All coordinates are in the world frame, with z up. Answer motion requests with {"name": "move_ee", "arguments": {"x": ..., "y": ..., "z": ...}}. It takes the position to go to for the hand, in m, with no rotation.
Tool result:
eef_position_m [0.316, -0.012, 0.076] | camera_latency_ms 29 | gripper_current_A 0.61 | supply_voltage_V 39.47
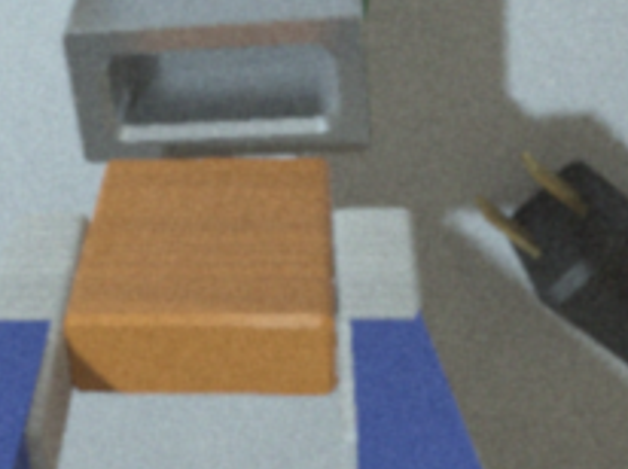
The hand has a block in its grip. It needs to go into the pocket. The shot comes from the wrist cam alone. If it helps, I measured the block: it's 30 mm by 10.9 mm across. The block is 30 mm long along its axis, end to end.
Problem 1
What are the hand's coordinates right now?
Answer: [0.316, -0.012, 0.076]
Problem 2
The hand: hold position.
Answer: {"name": "move_ee", "arguments": {"x": 0.316, "y": -0.012, "z": 0.076}}
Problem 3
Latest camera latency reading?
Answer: 29 ms
